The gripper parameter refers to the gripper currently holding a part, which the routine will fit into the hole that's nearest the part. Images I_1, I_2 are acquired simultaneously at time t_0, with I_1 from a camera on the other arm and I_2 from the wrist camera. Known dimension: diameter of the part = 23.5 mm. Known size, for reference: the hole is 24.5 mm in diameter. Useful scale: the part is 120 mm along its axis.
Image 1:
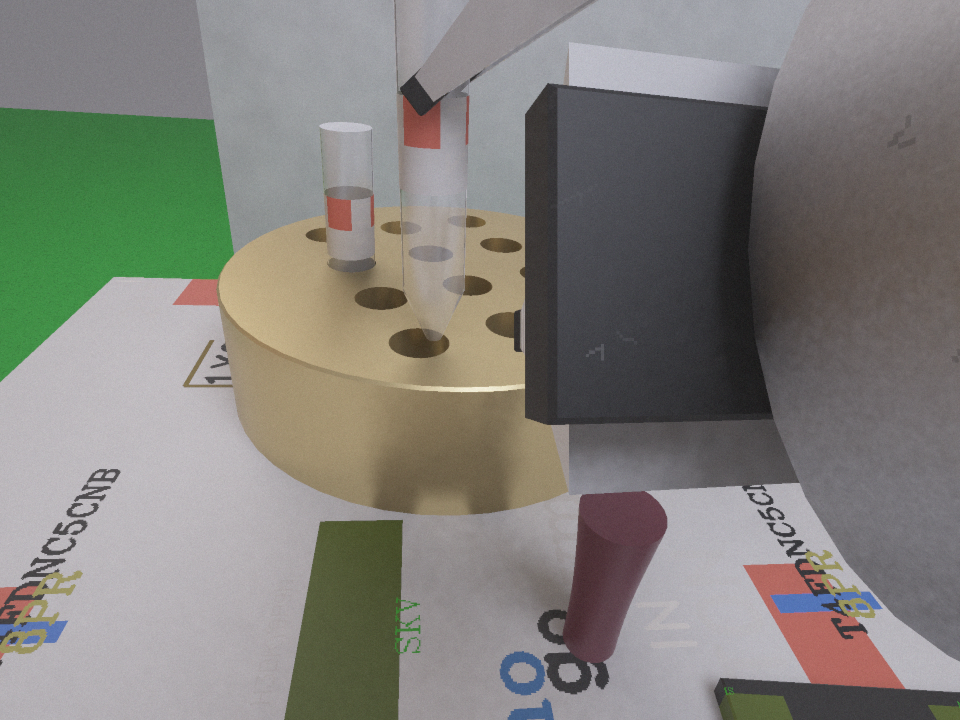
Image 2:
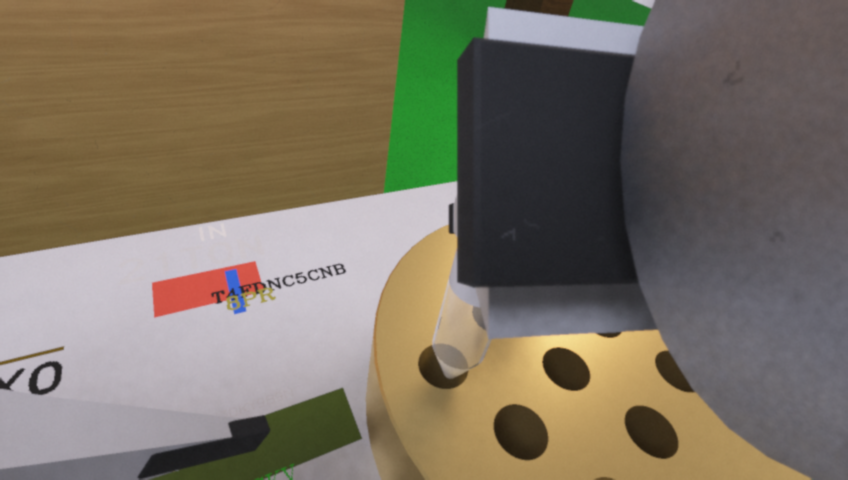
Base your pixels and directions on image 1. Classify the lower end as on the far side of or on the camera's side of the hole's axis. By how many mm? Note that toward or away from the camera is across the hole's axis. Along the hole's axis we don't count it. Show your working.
Image 1: lower end at (433, 337), hole at (419, 342)
Image 2: lower end at (450, 372), hole at (443, 365)
Let g be the gap along the axis, d the offset away from image 1's camera, and s the offset to the right in image 1
s ≈ 5.8 mm
In image 1 it looks 2.1 mm out along the axis: 0.87 g + 0.49 d - 0.01 s = 2.1
In image 2 it looks 4.0 mm across the axis (right is positive): 0.74 d + 0.68 s = 4.0
Solving: g = 2.4 mm, d = 0.1 mm
=> far side, 0.1 mm

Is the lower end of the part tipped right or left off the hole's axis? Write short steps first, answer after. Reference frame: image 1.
Lower end at (433, 337)
50 mm back along its center line: (433, 214)
If it were straight, that would be at (438, 215)
The difference has a component of 4.7 px left
At about 2.8 px/mm, that's 4.7 / 2.8 = 1.7 mm
Its top leans asin(1.7 / 50) = 2° that way, so its lower end points right
=> right

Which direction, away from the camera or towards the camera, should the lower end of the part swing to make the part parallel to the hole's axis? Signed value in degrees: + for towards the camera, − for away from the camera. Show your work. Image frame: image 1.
Lower end at (433, 337)
50 mm back along its center line: (433, 214)
If it were straight, that would be at (438, 215)
The difference has a component of 0.6 px away from the camera
At about 0.86 px/mm, that's 0.6 / 0.86 = 0.7 mm
Its top leans asin(0.7 / 50) = 1° that way, so its lower end points towards the camera
=> -1
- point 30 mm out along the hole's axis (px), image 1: (420, 273)
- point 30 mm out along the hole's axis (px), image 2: (455, 327)
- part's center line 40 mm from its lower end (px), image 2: (468, 317)
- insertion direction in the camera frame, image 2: [-0.15, 0.73, 0.67]
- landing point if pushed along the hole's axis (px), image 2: (449, 375)
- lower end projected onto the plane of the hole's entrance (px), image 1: (433, 342)
